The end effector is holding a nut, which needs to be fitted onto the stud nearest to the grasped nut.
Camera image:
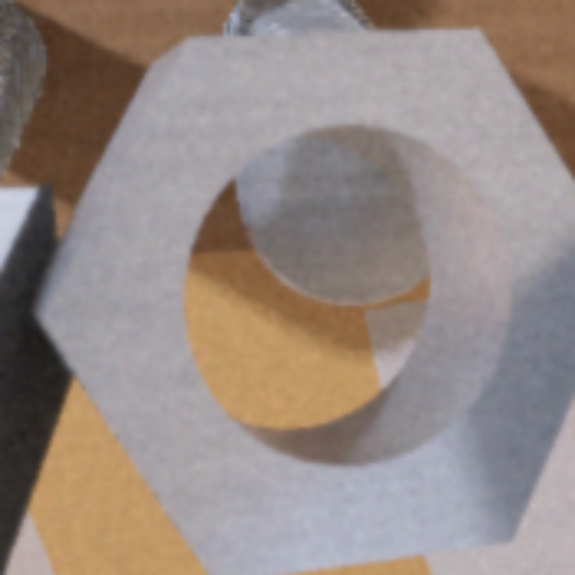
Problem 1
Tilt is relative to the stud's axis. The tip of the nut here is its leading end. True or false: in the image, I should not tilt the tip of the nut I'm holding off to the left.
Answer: True
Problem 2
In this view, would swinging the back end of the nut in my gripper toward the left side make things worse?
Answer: No
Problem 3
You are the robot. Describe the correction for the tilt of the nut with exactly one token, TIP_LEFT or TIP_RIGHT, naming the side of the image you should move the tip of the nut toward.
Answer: TIP_RIGHT
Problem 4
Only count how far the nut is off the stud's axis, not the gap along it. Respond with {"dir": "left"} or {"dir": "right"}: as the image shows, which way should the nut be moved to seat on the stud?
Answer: {"dir": "right"}
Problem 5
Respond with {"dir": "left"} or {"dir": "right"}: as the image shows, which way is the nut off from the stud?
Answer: {"dir": "left"}
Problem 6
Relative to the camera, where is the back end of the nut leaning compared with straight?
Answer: Toward the camera
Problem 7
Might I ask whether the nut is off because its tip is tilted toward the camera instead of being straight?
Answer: No
